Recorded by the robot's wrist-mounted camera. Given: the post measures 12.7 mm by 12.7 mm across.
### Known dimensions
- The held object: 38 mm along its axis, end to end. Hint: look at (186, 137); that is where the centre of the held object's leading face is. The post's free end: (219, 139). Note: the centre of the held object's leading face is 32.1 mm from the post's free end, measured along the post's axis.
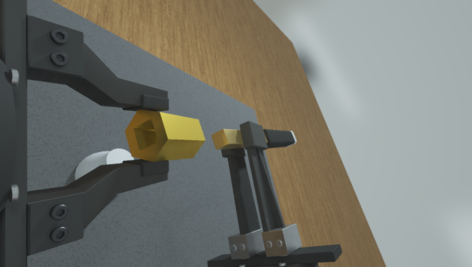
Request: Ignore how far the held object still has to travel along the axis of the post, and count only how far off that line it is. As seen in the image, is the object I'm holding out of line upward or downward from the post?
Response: upward
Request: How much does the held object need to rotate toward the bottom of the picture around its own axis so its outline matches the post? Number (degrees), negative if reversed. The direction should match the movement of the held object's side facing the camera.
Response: -1
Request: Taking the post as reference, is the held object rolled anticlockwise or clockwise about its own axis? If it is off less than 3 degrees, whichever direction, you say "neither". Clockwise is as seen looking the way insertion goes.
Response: neither
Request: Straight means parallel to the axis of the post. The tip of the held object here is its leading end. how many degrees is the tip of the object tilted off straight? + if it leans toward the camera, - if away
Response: -9°
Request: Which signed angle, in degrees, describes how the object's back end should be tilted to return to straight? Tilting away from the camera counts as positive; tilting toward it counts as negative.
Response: +9°
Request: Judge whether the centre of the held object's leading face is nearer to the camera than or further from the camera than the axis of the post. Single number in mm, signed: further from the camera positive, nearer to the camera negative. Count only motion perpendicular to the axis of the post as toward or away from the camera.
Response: 4
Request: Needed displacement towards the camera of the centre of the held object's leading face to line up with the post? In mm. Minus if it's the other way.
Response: 4
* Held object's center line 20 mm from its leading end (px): (167, 136)
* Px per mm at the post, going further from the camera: 1.1
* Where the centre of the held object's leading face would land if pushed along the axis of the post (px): (215, 137)
